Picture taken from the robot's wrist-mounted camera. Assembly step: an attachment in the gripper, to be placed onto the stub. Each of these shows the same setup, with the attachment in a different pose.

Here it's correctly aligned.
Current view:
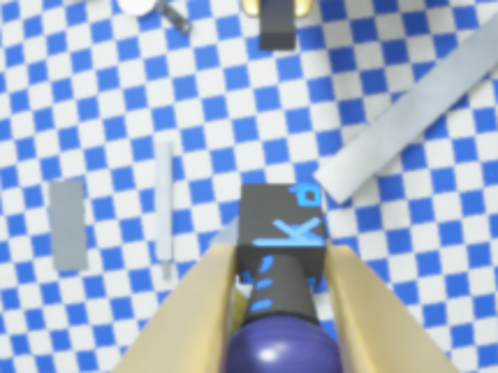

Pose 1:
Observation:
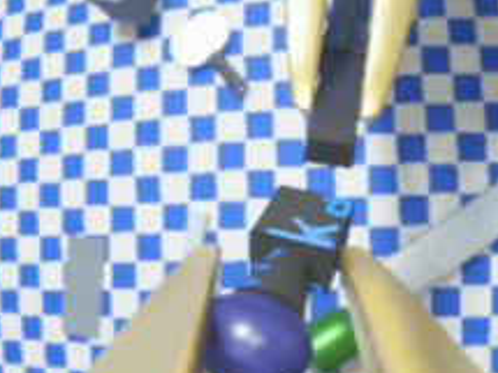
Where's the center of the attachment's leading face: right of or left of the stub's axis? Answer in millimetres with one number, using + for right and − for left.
-1
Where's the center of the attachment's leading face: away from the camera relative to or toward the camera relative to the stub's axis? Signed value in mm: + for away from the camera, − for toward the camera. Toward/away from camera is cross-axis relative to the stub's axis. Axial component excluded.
5
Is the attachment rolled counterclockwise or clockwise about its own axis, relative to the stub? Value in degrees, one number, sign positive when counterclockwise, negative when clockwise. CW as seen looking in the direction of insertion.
1.4
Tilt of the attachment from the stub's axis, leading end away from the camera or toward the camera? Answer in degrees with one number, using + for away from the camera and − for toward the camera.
4.5
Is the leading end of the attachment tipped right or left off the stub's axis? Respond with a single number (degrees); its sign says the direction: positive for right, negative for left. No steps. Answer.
10.0
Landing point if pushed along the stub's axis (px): [321, 171]

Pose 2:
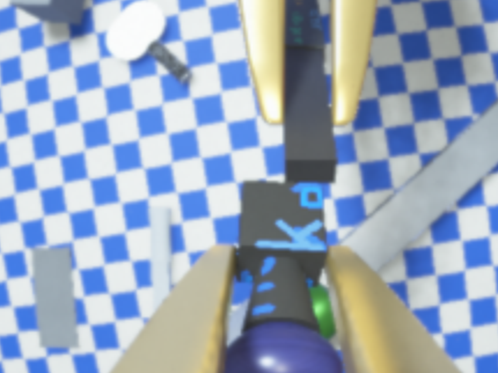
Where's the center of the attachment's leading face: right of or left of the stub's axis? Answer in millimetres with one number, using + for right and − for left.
-7
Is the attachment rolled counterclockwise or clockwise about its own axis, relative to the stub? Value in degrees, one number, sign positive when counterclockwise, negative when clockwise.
-5.0
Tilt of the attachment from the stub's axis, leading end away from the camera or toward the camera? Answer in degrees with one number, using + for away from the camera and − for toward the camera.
-3.9
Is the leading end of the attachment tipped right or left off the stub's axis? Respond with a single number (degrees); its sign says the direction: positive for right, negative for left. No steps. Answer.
0.3
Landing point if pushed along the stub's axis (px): [279, 171]
